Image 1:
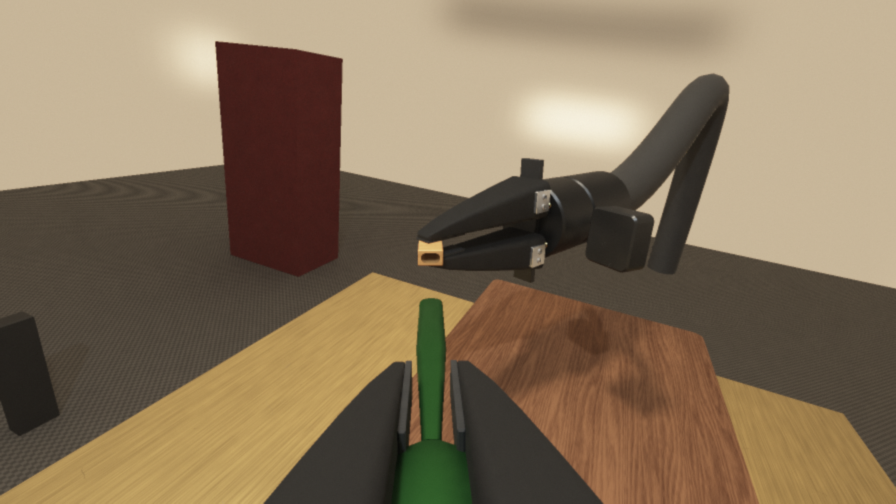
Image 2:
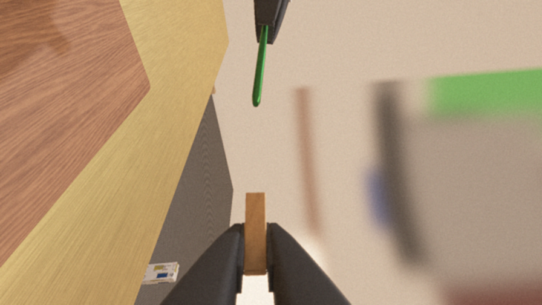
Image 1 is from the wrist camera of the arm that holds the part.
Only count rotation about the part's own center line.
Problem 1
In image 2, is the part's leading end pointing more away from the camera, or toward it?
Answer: toward
